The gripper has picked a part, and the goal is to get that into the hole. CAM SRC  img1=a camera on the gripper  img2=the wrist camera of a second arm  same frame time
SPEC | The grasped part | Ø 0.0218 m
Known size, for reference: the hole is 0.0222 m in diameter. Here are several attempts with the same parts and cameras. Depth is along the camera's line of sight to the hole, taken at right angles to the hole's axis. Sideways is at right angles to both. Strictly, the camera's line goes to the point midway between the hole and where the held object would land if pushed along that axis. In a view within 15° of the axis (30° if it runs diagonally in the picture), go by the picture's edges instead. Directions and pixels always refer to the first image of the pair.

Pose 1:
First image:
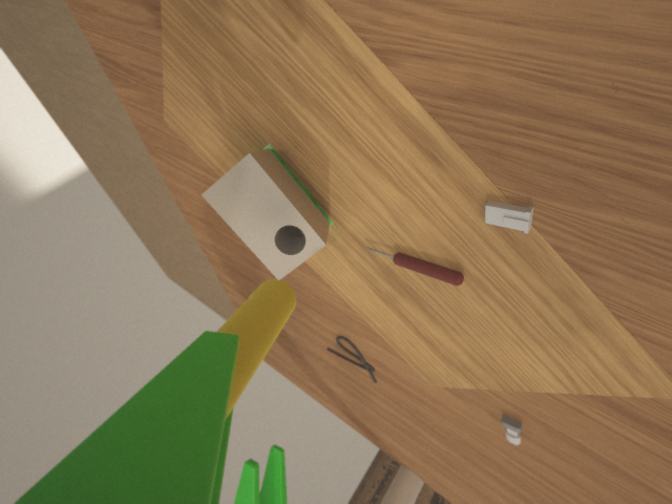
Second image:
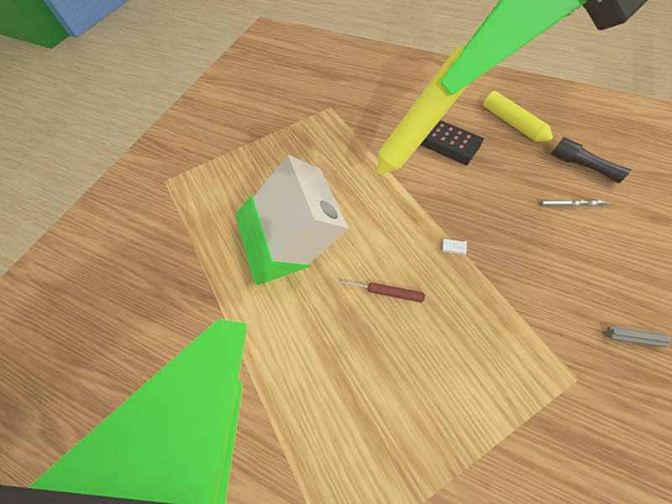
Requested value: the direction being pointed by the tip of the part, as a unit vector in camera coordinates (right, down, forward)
[0.17, -0.31, 0.94]

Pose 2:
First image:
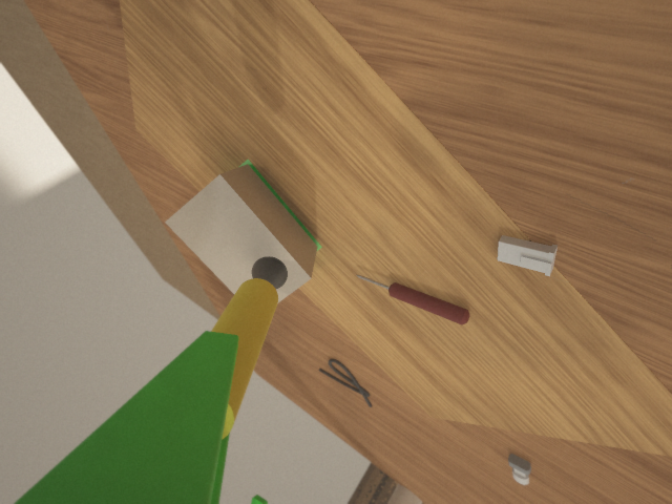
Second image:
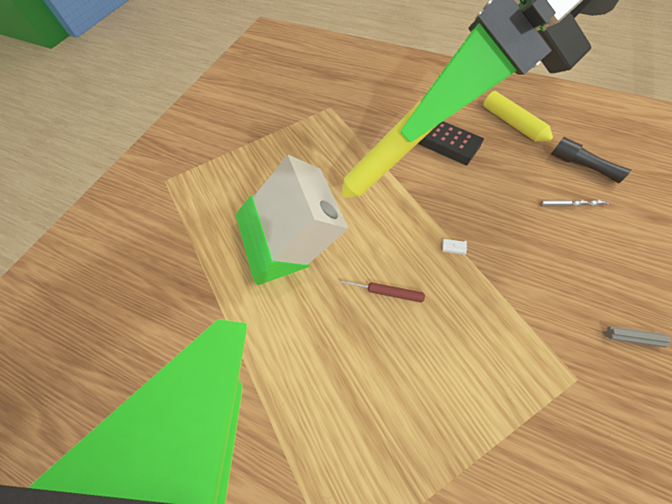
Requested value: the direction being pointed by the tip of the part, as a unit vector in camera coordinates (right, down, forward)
[0.00, -0.32, 0.95]

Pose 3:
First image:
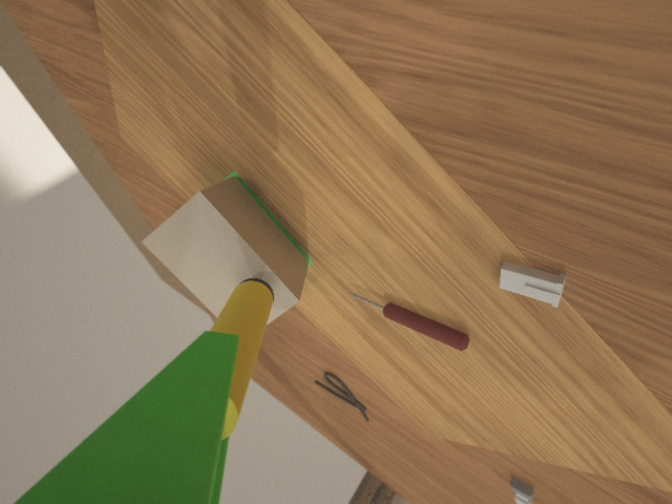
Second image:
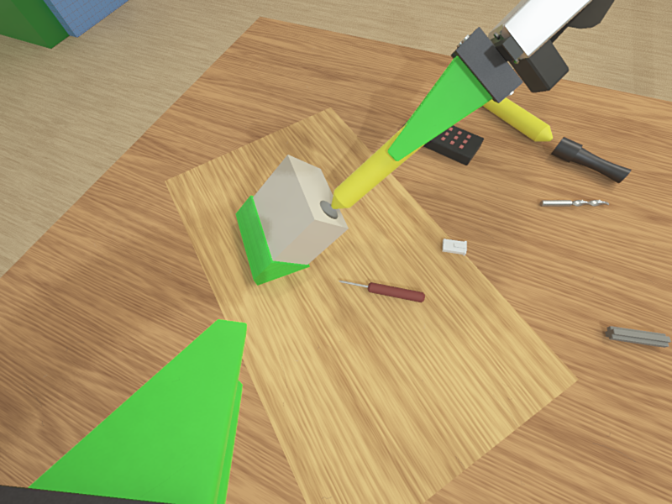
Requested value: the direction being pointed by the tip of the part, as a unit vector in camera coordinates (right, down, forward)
[-0.05, -0.30, 0.95]

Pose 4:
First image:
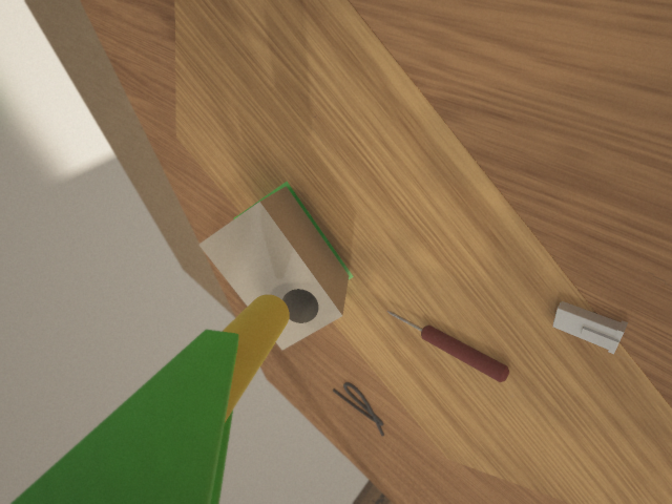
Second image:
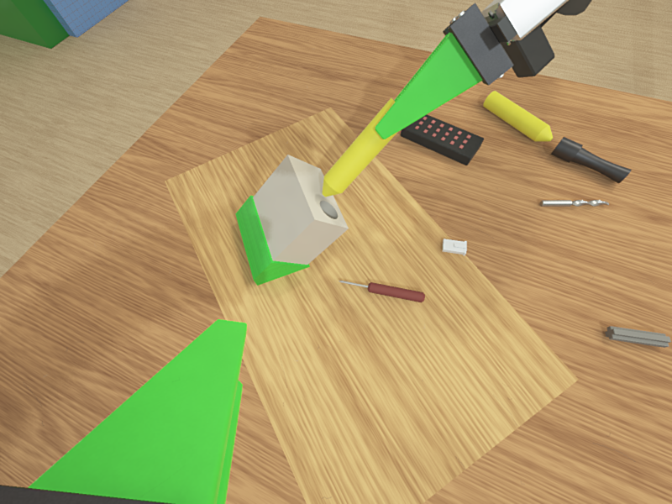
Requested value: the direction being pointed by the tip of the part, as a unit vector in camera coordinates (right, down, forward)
[0.10, -0.19, 0.98]

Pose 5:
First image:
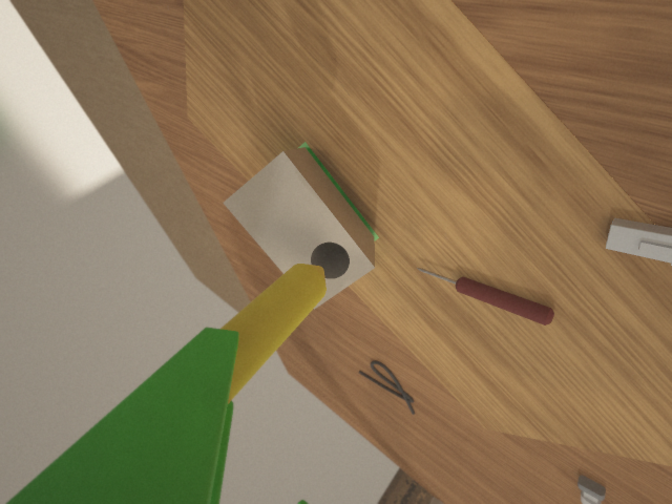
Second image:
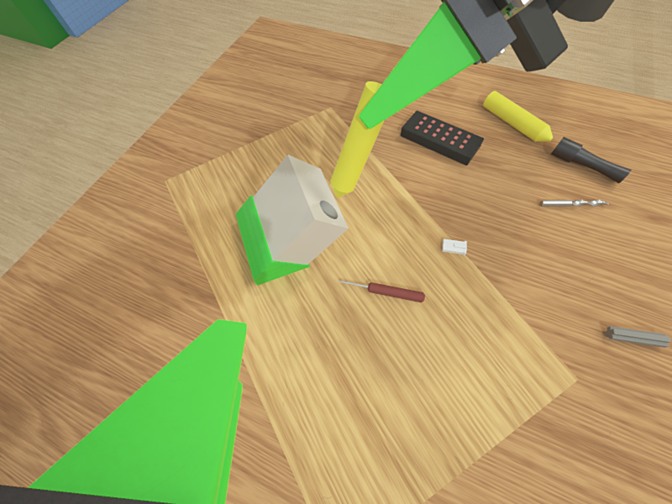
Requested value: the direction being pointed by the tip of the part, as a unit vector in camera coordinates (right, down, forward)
[0.44, -0.44, 0.78]

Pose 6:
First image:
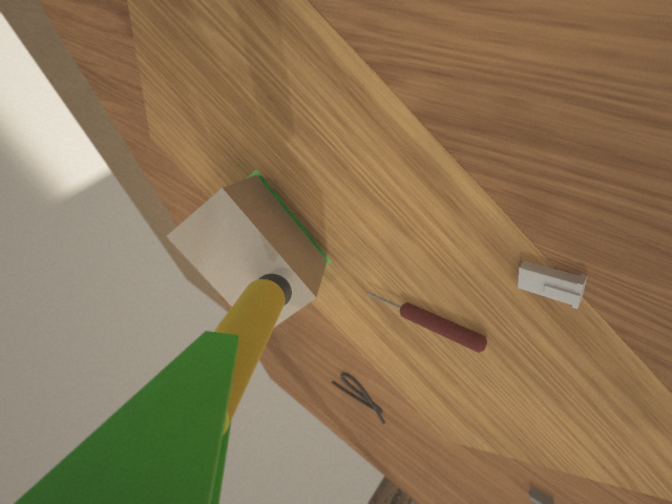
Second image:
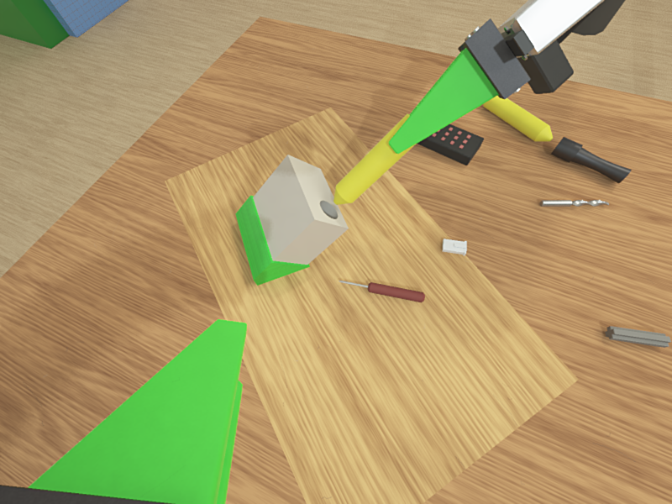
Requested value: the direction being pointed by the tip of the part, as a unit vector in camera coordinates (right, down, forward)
[0.06, -0.31, 0.95]
